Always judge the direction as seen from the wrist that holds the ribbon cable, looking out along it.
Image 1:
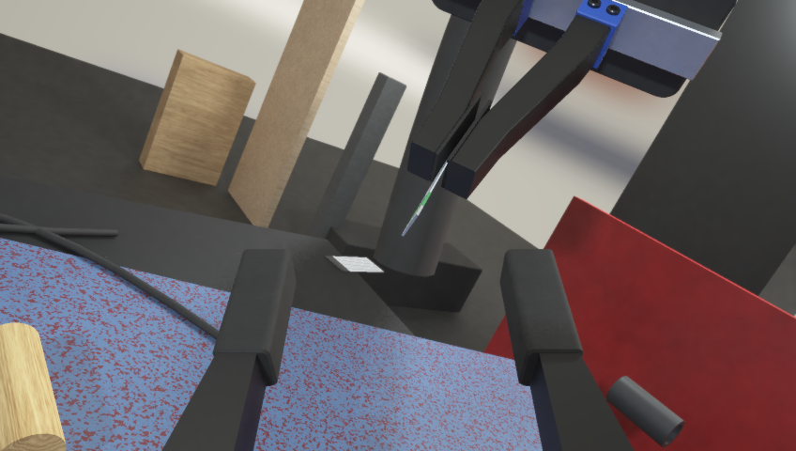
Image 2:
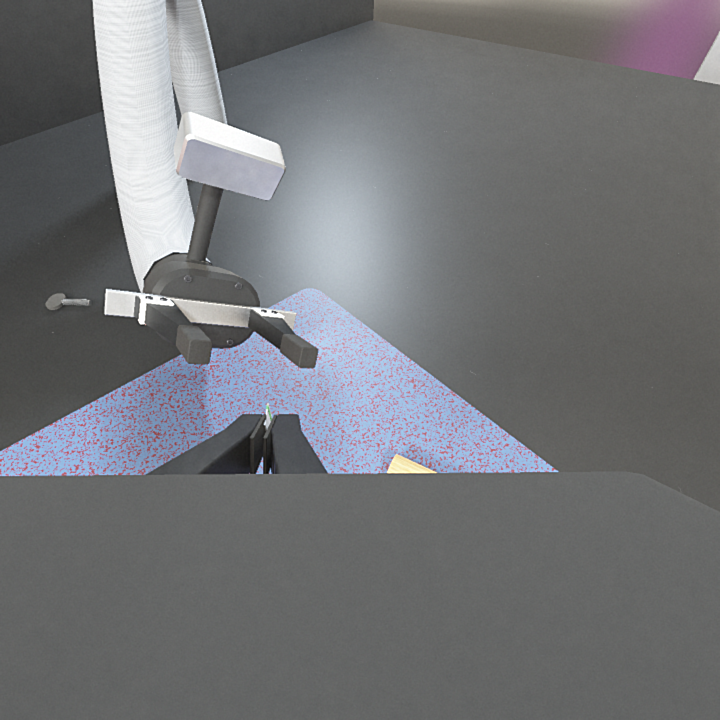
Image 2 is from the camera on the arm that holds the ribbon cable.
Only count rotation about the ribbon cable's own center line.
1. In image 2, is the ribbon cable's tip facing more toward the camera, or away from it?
Away

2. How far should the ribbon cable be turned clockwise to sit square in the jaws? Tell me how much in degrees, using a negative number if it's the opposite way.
14

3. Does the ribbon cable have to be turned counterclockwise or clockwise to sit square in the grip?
Clockwise
